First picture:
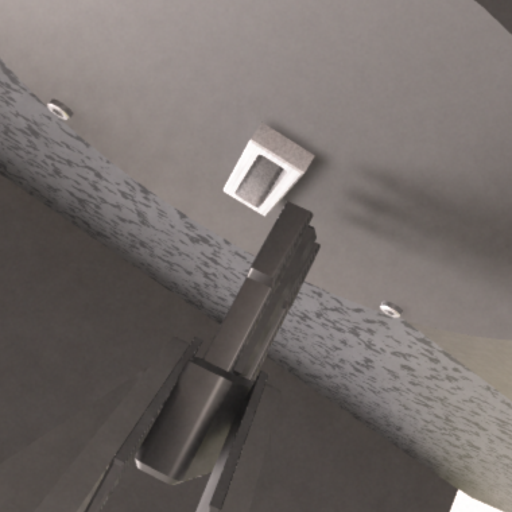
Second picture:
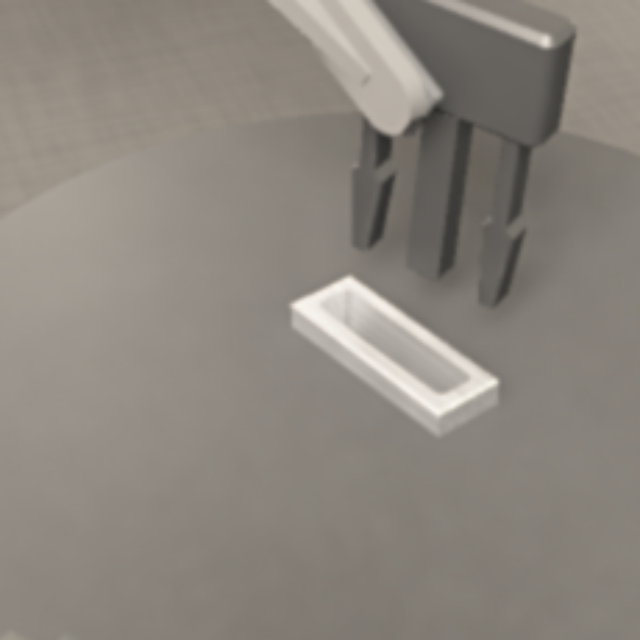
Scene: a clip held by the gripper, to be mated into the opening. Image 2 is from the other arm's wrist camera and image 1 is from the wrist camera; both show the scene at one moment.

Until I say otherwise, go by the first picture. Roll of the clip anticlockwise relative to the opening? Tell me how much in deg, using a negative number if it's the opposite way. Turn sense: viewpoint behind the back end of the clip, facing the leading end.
+19

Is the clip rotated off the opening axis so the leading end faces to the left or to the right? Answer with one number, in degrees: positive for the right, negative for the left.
-3

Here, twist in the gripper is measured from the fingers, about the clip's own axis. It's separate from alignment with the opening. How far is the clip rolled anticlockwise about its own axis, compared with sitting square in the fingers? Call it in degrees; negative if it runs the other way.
+13

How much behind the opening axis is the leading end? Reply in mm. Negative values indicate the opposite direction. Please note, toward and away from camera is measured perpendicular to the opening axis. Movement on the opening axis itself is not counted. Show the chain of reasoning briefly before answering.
The first picture: leading end at (305, 226), opening at (258, 183)
The second picture: leading end at (429, 269), opening at (392, 340)
Let g be the gap along the axis, d the offset away from the first picture's camera, and s the offset to the right in the first picture
s ≈ 11.6 mm
In the first picture it looks 2.2 mm out along the axis: 0.94 g + 0.33 d - 0.02 s = 2.2
In the second picture it looks 10.1 mm out along the axis: 0.79 g - 0.45 d + 0.41 s = 10.1
Solving: g = 4.2 mm, d = -4.5 mm
Final answer: -4.5

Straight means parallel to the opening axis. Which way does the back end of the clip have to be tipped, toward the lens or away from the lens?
Toward the lens

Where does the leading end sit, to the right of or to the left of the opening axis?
Right
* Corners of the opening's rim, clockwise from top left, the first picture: (258, 152), (288, 171), (258, 209), (233, 194)
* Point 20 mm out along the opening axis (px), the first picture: (202, 273)
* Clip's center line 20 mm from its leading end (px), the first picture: (253, 325)
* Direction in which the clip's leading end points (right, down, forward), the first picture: [0.41, -0.85, 0.32]
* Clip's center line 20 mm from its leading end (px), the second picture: (444, 154)
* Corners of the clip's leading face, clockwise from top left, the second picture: (350, 245), (368, 229), (509, 292), (493, 309)
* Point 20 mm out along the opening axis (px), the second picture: (390, 221)
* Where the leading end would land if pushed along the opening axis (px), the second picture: (429, 292)
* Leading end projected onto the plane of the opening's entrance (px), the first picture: (315, 207)
